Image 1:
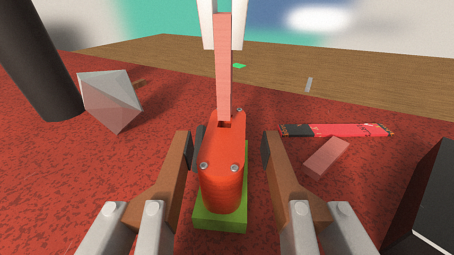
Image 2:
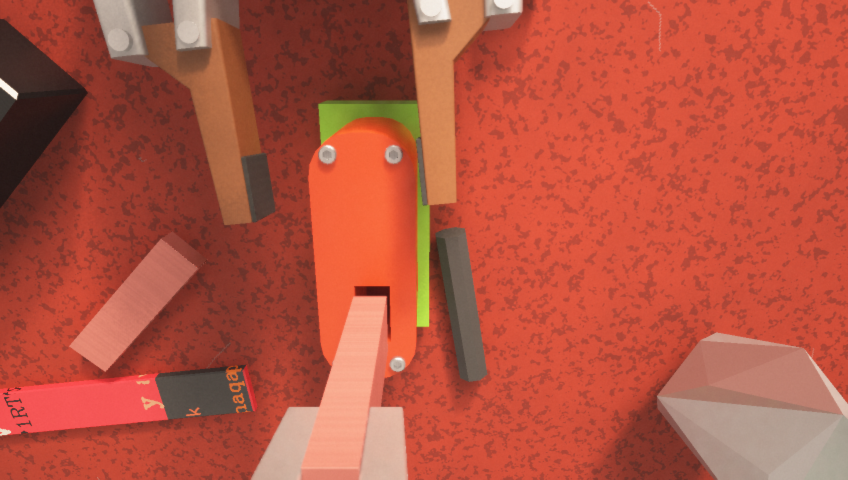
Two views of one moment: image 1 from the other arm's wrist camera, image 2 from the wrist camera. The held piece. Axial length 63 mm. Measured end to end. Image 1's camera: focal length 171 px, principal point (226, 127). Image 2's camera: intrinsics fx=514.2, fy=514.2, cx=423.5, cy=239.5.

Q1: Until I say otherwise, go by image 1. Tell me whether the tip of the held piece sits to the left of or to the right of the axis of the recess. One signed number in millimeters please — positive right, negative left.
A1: 0.0
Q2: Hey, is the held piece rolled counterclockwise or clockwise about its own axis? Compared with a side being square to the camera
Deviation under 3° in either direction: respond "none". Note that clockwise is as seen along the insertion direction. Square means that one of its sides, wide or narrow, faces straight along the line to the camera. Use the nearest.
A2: clockwise
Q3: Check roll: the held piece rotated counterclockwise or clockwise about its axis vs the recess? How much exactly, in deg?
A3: 0°
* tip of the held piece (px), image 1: (225, 114)
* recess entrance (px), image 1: (225, 120)
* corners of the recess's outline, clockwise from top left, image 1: (220, 114), (232, 114), (230, 128), (217, 127)
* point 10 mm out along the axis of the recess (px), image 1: (225, 109)
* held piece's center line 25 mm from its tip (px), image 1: (224, 82)
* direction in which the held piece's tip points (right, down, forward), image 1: [0.00, 0.80, 0.60]
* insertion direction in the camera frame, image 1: [0.00, 0.80, 0.60]
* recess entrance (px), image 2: (373, 314)
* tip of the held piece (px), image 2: (371, 323)
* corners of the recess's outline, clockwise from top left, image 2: (354, 286), (389, 286), (391, 341), (356, 341)
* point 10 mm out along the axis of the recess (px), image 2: (369, 331)
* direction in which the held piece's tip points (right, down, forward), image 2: [0.00, -0.32, 0.95]
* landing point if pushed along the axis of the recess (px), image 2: (372, 314)
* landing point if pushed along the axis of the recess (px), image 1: (225, 120)
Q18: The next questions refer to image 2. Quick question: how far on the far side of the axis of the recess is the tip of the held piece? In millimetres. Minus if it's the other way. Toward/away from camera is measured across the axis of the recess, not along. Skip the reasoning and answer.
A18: 0.0
